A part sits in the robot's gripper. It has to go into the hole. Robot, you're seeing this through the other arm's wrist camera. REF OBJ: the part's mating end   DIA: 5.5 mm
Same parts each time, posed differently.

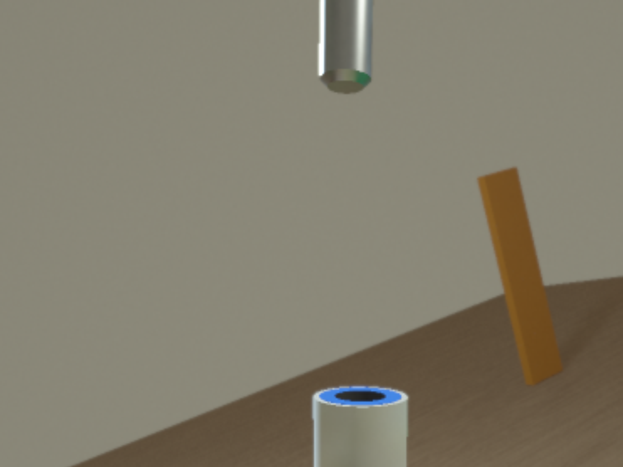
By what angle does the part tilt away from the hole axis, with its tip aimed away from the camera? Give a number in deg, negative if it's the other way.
-11.0
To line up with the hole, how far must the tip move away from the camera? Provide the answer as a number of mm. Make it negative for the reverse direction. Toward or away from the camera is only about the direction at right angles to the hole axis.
+2.8
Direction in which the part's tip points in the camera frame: [-0.02, 1.00, 0.03]
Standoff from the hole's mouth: 34.1 mm

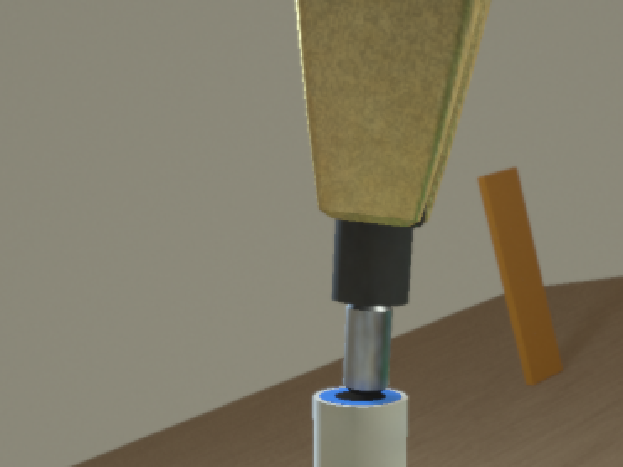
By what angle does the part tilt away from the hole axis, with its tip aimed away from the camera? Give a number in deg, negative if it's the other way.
+2.8
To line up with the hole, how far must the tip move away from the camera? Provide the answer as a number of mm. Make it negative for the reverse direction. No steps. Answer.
-1.5
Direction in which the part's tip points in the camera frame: [-0.05, 0.96, 0.27]
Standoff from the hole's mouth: 0.3 mm

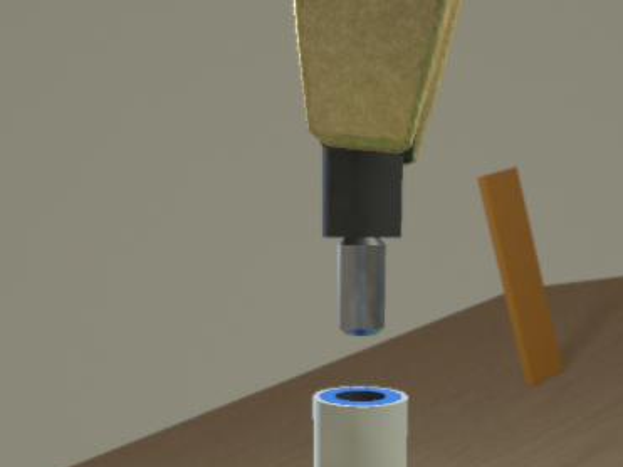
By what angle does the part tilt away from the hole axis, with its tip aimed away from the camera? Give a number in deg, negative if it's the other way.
0.0
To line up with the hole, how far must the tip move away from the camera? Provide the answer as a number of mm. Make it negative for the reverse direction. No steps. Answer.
0.0
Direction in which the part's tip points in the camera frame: [-0.01, 0.97, 0.22]
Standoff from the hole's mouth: 7.5 mm

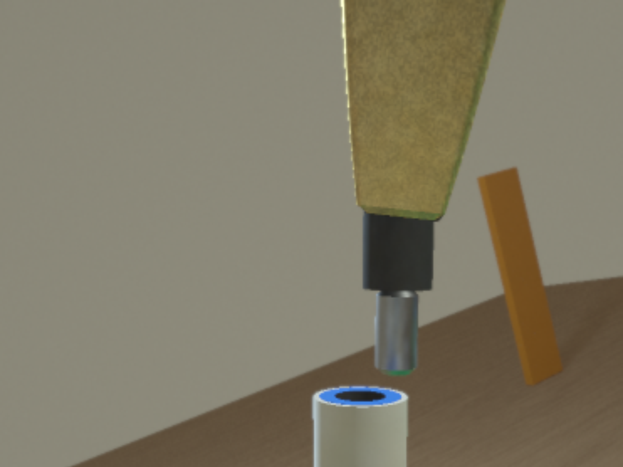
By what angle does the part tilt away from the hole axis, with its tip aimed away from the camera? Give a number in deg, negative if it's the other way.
0.0
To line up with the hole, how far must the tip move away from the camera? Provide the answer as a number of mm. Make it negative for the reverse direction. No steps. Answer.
-10.3
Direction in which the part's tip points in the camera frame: [-0.01, 0.97, 0.22]
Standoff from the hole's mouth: 0.9 mm

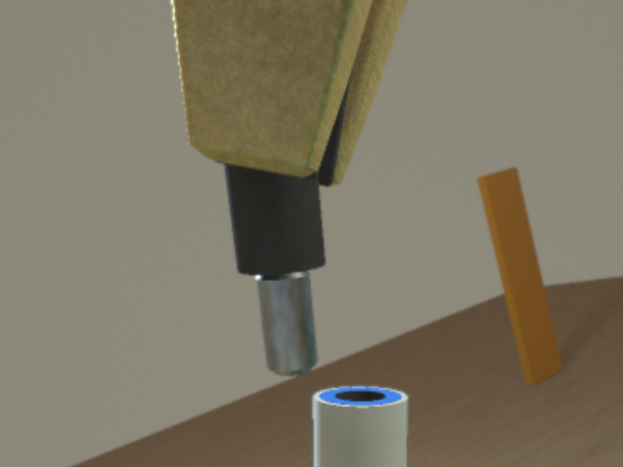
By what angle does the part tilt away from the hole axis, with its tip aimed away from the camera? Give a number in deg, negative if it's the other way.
+6.0
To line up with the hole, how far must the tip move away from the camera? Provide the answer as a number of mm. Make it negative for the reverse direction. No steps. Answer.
+8.9
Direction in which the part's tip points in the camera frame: [0.07, 0.94, 0.33]
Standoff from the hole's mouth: 4.7 mm

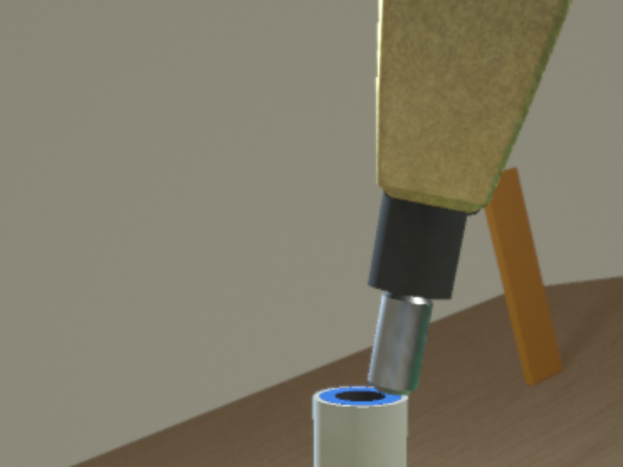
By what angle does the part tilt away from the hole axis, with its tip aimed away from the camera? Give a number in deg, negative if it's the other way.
+2.0
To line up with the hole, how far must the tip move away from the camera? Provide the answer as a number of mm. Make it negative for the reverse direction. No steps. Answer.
+7.1
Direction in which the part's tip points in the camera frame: [-0.16, 0.95, 0.26]
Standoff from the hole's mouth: 2.2 mm

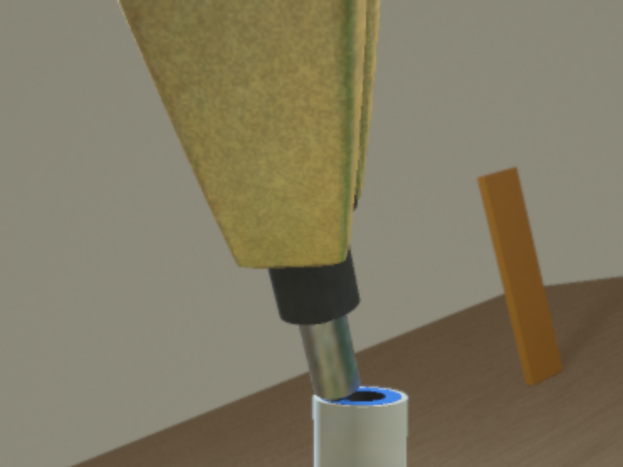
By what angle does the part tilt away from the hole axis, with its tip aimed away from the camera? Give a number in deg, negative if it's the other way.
+17.2
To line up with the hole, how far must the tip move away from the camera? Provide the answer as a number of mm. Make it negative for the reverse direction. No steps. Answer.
+2.1
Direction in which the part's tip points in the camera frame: [0.17, 0.85, 0.50]
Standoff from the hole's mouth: 0.8 mm

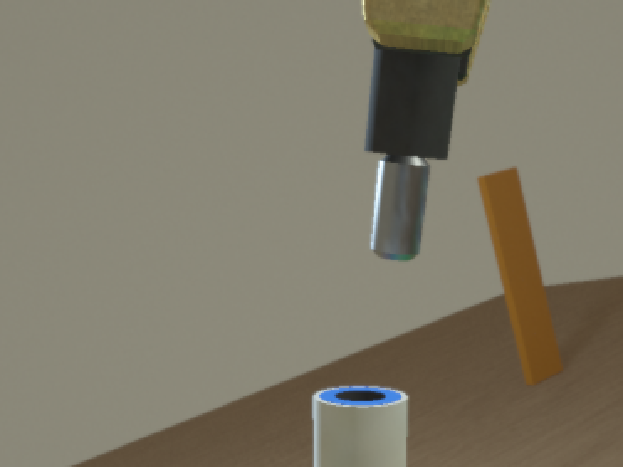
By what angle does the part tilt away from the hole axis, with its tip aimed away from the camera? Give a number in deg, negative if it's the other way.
+5.9
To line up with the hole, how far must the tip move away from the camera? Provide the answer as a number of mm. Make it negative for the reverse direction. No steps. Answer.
+1.8
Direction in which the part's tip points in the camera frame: [-0.10, 0.94, 0.32]
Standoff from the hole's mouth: 16.3 mm
